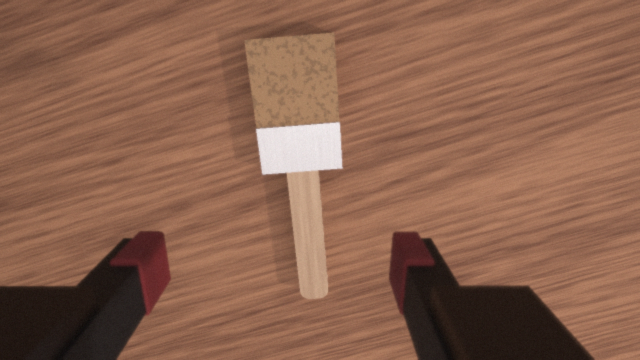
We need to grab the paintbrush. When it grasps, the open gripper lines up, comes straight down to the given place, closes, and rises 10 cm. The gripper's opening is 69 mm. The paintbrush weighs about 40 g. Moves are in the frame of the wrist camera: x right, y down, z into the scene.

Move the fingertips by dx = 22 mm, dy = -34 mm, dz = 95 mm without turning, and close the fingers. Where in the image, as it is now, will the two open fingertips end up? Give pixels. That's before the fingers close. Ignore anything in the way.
[276, 161] and [397, 162]

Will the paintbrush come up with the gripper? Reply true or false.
false

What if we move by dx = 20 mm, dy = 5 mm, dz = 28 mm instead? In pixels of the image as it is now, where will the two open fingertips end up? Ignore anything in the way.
[249, 255] and [427, 255]

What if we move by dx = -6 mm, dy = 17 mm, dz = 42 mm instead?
[195, 276] and [357, 276]

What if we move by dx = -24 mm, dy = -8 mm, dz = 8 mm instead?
[107, 226] and [315, 226]

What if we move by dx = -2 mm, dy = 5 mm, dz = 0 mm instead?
[160, 271] and [382, 271]

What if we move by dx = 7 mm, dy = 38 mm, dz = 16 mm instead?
[207, 355] and [401, 354]

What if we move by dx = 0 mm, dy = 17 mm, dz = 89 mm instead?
[235, 252] and [359, 252]

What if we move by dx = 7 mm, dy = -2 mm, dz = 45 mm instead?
[226, 231] and [386, 231]
